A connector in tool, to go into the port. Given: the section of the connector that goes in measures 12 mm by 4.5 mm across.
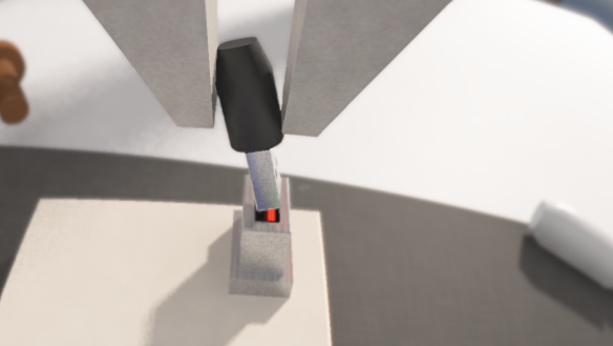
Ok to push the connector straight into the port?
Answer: Not yet. Swing the connector's tail end 16° to the right and 13° nearer to the camera, pivoting on its tip. Shift the connector 3.1 mm further from the camera. Then push it straight in.

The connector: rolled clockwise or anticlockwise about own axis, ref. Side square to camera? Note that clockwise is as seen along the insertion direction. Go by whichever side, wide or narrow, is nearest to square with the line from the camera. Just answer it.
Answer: clockwise
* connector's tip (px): (269, 195)
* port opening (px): (267, 201)
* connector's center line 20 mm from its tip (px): (249, 97)
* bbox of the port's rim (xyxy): [254, 180, 280, 223]
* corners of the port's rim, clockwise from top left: (254, 180), (278, 182), (280, 223), (254, 221)
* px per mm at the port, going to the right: 4.9
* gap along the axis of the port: 4.4 mm
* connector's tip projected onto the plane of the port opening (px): (267, 211)
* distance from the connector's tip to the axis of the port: 3.1 mm
